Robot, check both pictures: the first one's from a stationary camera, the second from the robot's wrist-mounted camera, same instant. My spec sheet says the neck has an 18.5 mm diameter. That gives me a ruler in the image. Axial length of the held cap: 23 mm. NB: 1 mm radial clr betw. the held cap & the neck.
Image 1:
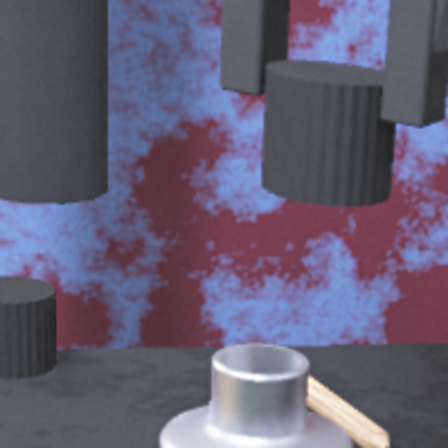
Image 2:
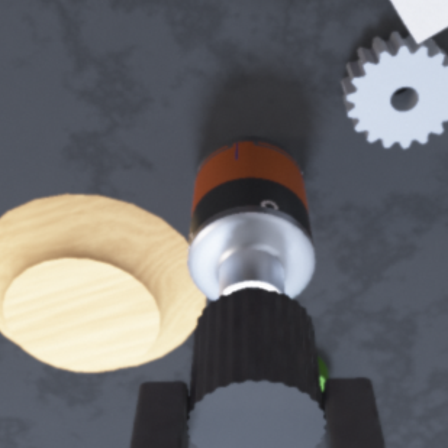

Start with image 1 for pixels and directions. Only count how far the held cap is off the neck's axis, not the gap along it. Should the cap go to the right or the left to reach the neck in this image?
The left
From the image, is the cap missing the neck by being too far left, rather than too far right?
No
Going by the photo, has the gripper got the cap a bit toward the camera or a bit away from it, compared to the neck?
A bit away from the camera, 19.4 mm.
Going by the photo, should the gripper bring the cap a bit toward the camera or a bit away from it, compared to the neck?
A bit toward the camera, 19.4 mm.
